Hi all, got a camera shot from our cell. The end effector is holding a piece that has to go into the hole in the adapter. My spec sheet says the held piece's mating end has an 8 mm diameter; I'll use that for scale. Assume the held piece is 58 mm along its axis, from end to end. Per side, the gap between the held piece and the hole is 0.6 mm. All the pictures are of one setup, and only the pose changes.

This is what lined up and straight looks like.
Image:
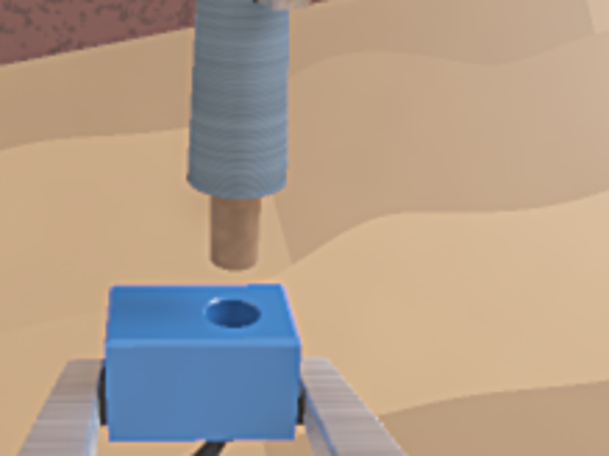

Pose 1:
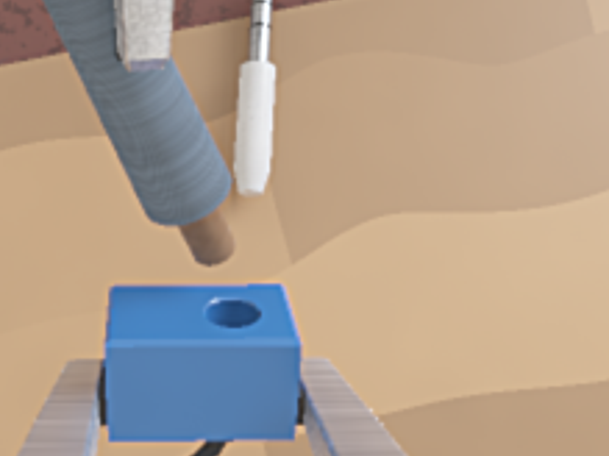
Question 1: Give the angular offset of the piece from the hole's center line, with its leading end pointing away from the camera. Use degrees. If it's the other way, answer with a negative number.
18
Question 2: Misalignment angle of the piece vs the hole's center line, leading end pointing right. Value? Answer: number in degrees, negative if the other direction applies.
20
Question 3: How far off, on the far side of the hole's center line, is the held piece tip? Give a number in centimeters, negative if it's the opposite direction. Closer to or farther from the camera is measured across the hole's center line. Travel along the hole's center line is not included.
0.9

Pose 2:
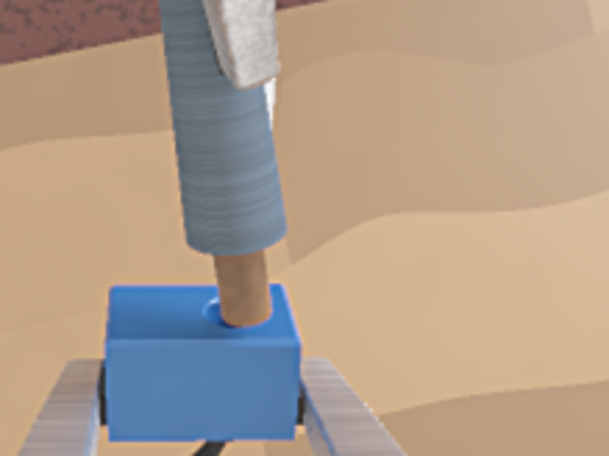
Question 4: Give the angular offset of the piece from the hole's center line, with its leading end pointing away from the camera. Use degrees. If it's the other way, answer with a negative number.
-2
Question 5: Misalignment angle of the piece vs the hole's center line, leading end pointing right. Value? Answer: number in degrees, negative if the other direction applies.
9
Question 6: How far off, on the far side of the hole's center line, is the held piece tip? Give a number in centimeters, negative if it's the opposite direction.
-0.7

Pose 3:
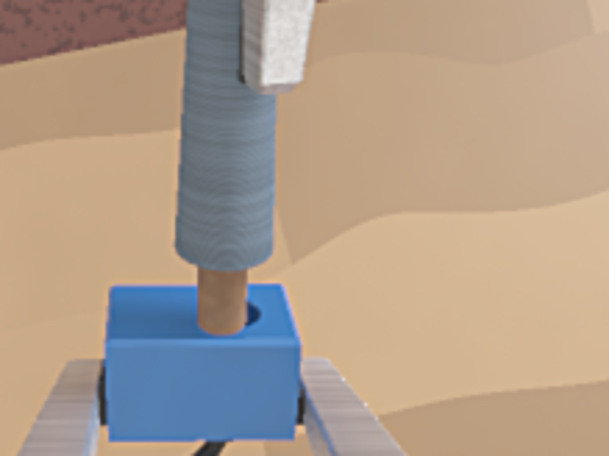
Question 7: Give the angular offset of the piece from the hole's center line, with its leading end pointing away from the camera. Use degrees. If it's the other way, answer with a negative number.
1
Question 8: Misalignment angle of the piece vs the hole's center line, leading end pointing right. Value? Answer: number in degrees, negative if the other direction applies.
0
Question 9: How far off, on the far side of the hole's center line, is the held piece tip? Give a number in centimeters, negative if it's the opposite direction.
-0.4

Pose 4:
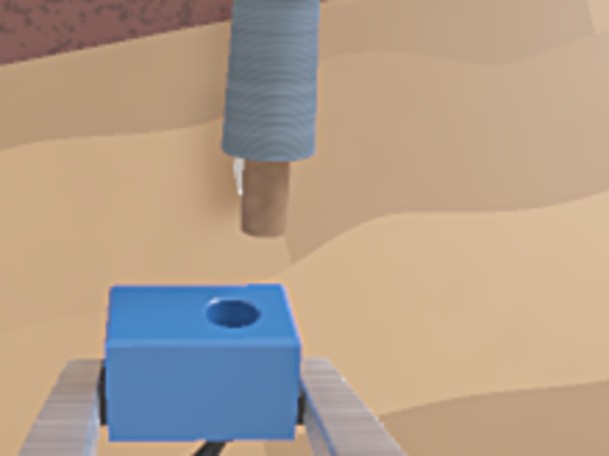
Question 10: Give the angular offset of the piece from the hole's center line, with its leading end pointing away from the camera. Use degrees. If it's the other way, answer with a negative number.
-7
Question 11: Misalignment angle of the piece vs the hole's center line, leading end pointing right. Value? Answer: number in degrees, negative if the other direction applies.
-1
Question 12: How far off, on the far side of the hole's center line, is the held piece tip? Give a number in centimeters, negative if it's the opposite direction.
0.9

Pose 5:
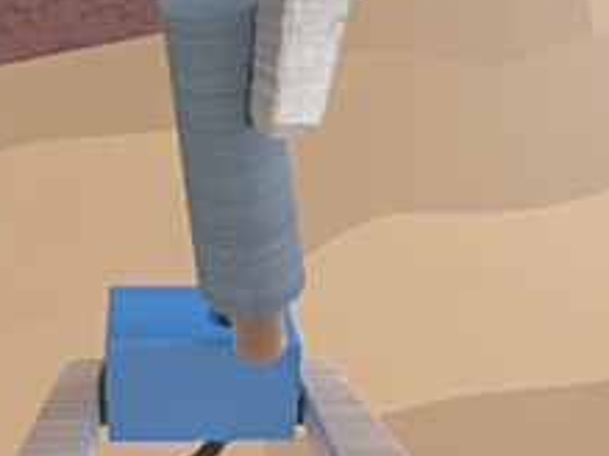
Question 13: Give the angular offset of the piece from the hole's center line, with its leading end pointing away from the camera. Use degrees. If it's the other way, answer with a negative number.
15
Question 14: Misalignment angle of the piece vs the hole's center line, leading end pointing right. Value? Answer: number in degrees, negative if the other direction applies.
7
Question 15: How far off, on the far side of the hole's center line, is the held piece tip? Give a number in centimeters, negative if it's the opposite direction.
-1.1

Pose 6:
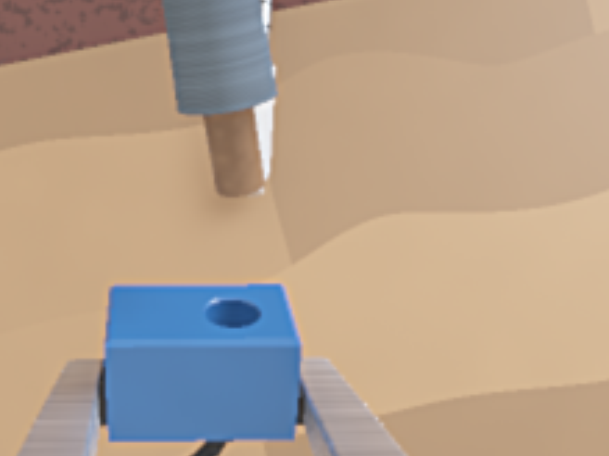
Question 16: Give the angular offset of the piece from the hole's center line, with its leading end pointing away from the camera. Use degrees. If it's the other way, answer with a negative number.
-5
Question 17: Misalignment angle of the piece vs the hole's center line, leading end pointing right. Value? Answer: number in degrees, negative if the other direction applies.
10
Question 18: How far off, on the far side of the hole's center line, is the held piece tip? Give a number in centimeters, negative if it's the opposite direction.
0.2
